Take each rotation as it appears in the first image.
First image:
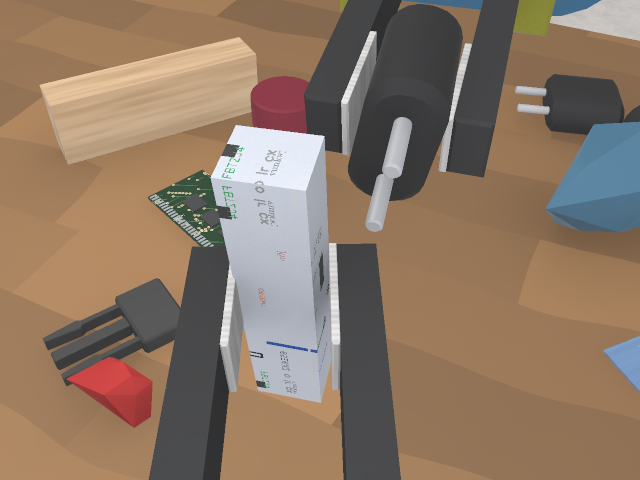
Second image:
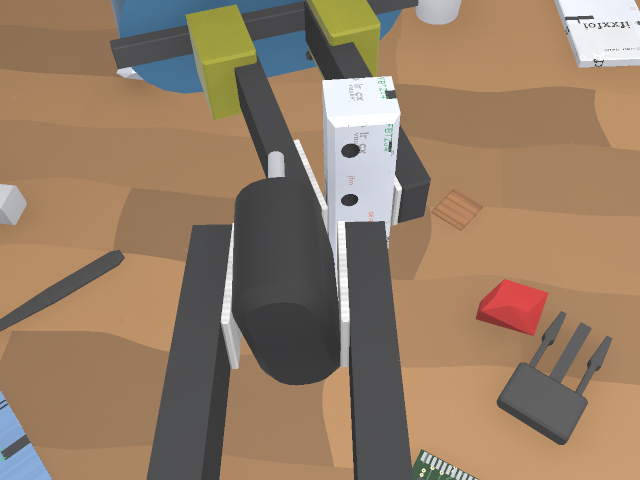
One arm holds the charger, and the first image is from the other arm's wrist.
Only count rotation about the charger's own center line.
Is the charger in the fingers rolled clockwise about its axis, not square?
Yes
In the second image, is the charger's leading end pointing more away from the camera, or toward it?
Away
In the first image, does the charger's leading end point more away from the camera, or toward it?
Toward
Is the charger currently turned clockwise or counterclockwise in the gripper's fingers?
Clockwise
